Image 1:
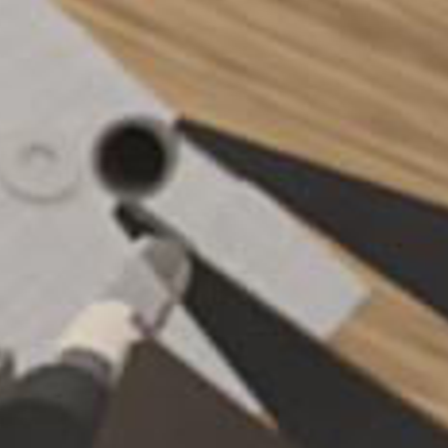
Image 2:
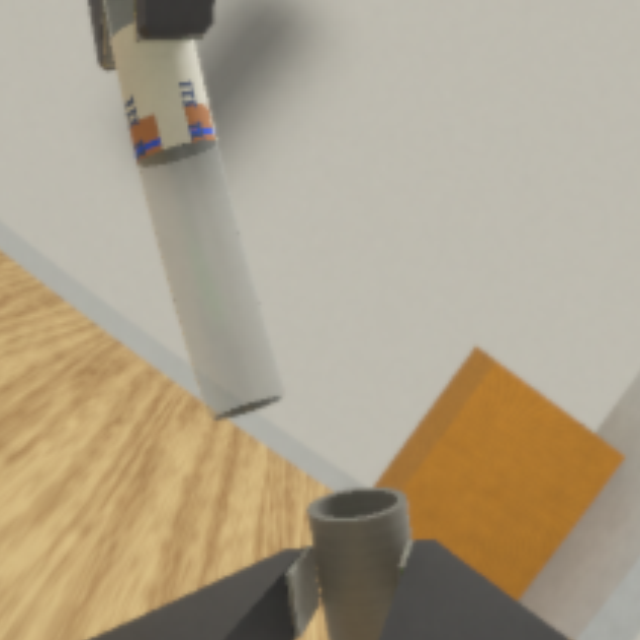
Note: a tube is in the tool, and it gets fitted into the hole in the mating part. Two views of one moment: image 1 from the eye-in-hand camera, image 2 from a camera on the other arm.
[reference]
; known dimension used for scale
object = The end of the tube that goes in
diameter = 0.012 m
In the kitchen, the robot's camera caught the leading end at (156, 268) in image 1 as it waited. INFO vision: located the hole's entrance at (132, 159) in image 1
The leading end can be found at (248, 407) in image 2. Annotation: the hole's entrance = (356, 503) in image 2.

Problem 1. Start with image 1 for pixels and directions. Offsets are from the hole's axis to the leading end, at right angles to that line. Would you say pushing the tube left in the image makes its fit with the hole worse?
No
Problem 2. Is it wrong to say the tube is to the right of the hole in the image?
No
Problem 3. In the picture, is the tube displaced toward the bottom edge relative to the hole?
Yes
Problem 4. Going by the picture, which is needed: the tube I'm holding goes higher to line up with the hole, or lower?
higher
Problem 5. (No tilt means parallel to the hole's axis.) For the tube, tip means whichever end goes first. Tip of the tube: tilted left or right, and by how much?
Right by 7.7°
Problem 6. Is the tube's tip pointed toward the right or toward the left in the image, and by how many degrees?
Toward the right, 7.7°
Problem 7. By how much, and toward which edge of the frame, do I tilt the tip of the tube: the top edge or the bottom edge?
7.7° toward the bottom edge
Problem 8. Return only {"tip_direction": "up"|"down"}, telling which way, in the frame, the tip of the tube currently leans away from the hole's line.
{"tip_direction": "up"}
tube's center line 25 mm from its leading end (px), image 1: (128, 312)
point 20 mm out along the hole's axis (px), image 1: (125, 164)
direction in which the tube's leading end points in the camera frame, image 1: [0.01, -0.15, 0.99]
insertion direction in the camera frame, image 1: [-0.12, -0.01, 0.99]
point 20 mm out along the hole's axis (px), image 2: (341, 383)
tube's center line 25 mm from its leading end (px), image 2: (199, 239)
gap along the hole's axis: 20.4 mm
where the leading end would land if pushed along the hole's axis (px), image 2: (268, 541)
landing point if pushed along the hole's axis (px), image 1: (161, 252)
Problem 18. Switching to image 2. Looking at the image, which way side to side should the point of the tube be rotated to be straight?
Left
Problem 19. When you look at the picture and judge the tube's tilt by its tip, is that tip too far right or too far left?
The tip is too far right.
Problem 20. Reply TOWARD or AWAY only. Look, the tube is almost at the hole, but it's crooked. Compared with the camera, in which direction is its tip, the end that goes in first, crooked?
TOWARD
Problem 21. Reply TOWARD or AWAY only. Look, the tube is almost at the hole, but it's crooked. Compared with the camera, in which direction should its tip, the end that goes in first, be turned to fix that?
AWAY
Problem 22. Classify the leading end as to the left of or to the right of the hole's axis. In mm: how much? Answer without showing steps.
14.7 mm left
